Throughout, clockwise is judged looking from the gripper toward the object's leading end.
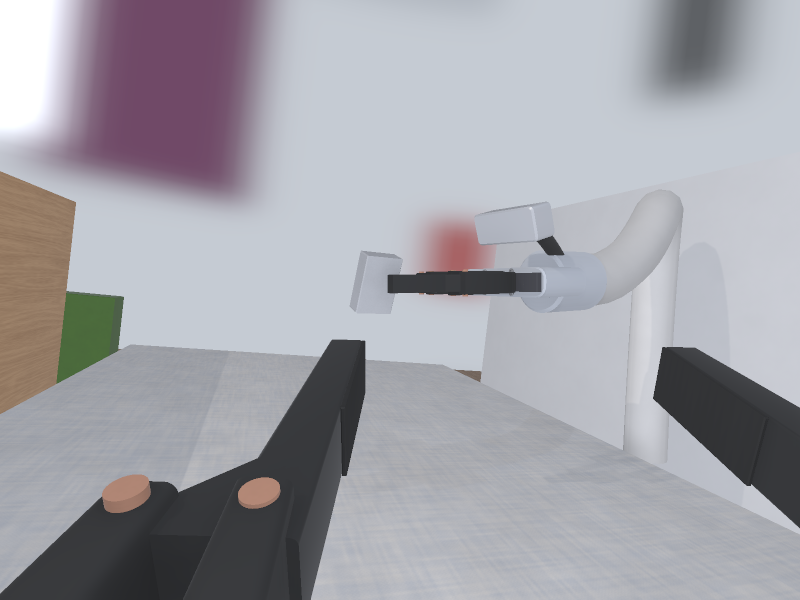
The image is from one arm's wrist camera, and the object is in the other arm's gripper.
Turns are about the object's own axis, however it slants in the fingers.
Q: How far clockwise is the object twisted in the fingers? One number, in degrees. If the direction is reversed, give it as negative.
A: -19
